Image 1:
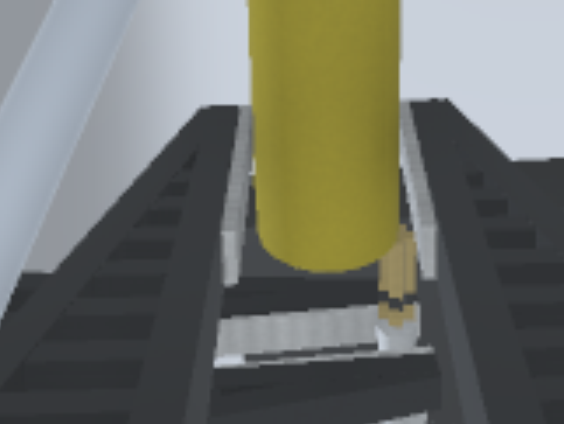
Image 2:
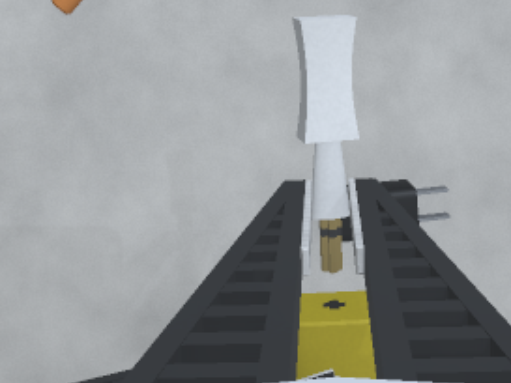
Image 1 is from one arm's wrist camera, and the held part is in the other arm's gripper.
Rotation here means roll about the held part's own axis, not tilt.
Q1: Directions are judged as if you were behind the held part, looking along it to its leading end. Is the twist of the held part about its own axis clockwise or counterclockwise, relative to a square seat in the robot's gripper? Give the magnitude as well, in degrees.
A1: counterclockwise, 15°
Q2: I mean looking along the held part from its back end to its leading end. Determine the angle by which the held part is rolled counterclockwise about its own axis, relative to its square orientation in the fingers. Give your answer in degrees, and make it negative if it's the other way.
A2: 15
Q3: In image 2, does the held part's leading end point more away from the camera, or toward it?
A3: away
